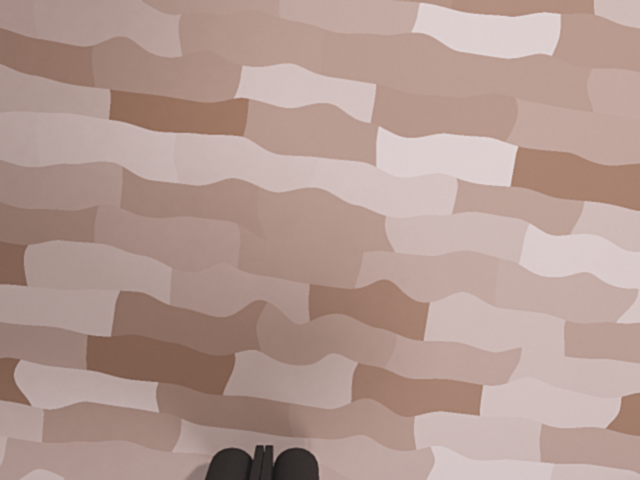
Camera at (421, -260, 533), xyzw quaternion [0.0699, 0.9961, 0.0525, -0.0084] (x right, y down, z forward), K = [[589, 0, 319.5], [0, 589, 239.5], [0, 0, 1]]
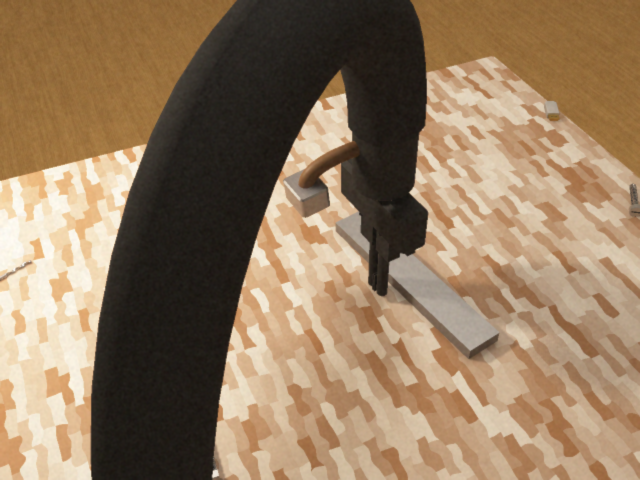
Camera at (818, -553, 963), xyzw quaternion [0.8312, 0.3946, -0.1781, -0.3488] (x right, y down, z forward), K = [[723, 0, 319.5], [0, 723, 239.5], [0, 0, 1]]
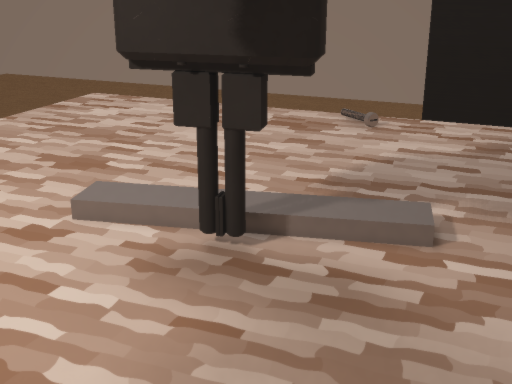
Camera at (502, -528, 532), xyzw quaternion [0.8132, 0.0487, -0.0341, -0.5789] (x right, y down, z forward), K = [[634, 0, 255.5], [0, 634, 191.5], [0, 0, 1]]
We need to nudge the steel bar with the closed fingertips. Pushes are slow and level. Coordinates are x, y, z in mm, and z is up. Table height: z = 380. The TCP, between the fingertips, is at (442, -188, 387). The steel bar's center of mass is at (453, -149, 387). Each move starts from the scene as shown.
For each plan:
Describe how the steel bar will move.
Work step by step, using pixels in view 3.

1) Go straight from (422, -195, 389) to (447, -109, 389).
Center of mass: (249, 211)
Path: (187, 233) to (249, 188)
Looking along the push, its line passes 16 mm left of the center of mass.
Pushing on the left turns it clockwise.
Answer: It slides, and turns clockwise by about 30° (seen from above).

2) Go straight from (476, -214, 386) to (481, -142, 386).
Center of mass: (249, 211)
Path: (276, 256) to (293, 209)
Looking along the push, its line passes 28 mm right of the center of mass.
Pushing on the right turns it counterclockwise.
Answer: It slides, and turns counterclockwise by about 15° (seen from above).

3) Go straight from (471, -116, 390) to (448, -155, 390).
Center of mass: (249, 211)
Path: (281, 191) to (240, 209)
Looking along the push, its line passes 1 mm right of the center of mass.
That leaves almost no lever to turn it.
Answer: It slides along with almost no turn.

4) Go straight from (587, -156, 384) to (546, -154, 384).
Center of mass: (249, 211)
Path: (466, 228) to (396, 224)
The line of the push goes through the center of mass.
That leaves almost no lever to turn it.
Answer: It slides along with almost no turn.
